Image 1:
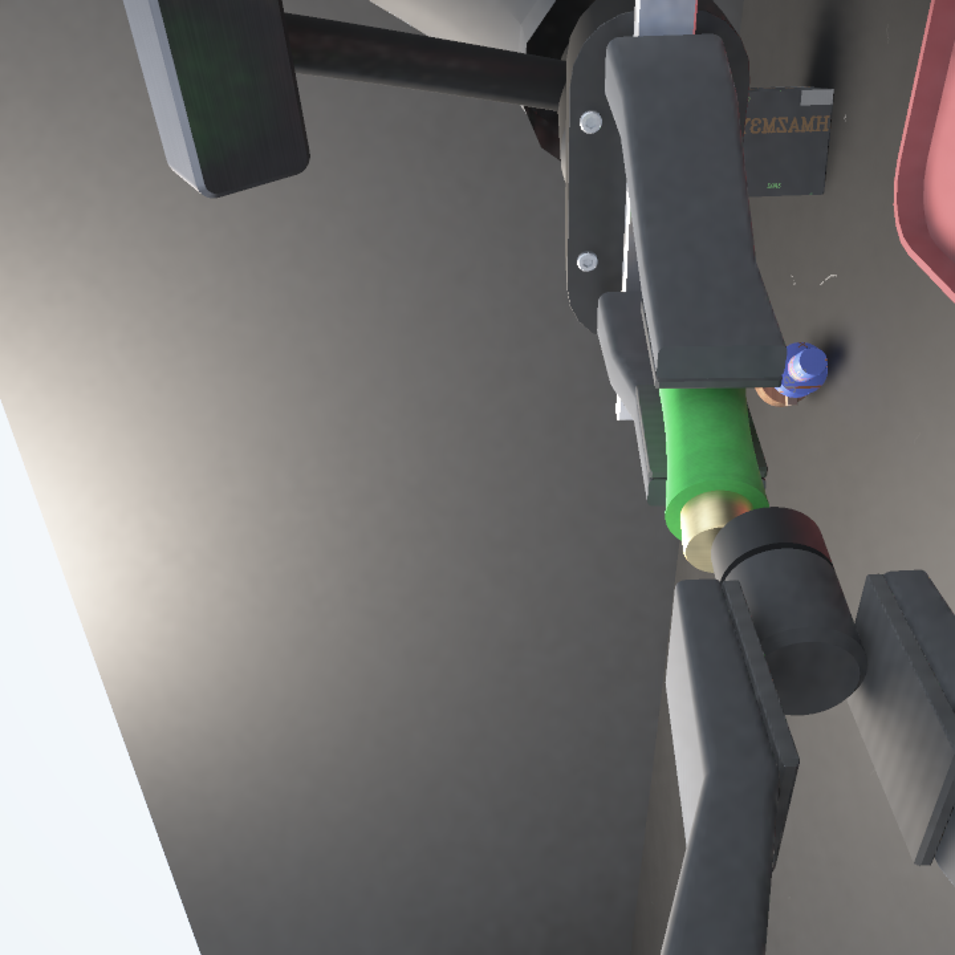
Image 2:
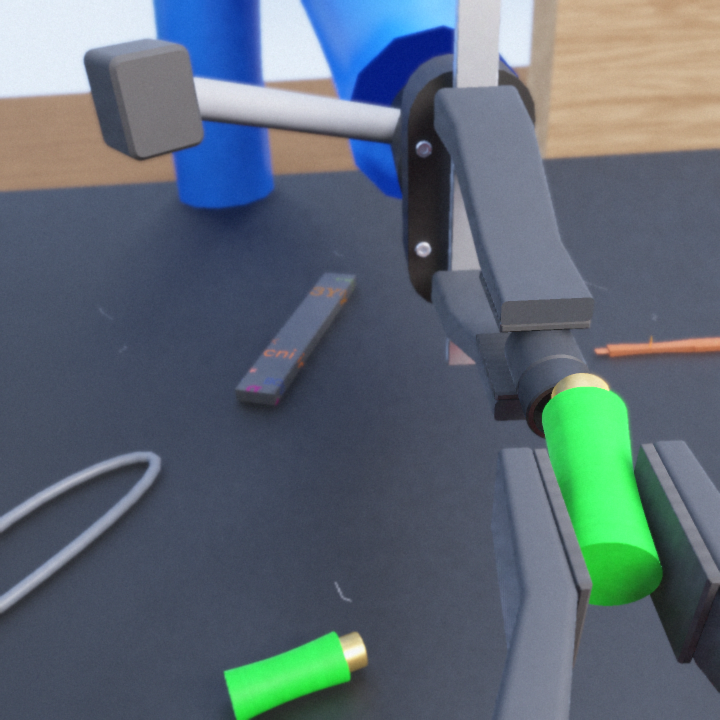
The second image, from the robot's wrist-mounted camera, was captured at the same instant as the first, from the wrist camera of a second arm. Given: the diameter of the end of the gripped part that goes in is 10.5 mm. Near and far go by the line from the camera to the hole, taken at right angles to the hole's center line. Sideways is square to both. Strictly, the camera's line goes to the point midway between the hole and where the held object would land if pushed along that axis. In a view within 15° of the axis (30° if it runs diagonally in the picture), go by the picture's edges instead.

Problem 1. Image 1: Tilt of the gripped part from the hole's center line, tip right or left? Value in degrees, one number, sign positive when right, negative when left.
-5

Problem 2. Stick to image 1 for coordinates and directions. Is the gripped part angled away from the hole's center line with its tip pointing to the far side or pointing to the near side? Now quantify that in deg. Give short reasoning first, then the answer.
Tip at (721, 550)
30 mm back along its center line: (704, 408)
If it were straight, that would be at (693, 431)
The difference has a component of 21.3 px to the near side
At about 5.09 px/mm, that's 21.3 / 5.09 = 4.2 mm
Its back end leans asin(4.2 / 30) = 8° that way, so its tip points to the far side
So: Far side, 8°

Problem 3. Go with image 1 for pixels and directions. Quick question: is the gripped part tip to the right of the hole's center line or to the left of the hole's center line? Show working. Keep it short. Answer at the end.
Tip at (721, 550), hole at (766, 548)
Gap along the axis ≈ 1.5 mm
Pushed straight in, it lands at (723, 557)
Its miss has a component of 44.0 px left
Scale that way ≈ 7.44 px/mm
Offset = 44.0 / 7.44 = 5.9 mm
So: Left
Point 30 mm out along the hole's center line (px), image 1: (731, 427)
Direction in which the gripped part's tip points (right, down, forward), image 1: [-0.08, 0.71, -0.70]
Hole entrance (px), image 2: (565, 412)
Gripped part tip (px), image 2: (580, 393)
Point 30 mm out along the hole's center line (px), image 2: (612, 530)
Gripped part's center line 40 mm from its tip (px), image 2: (607, 570)
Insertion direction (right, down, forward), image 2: [-0.03, -0.57, 0.82]
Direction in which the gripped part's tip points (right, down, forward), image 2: [0.13, -0.61, 0.78]
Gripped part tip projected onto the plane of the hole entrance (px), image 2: (577, 389)
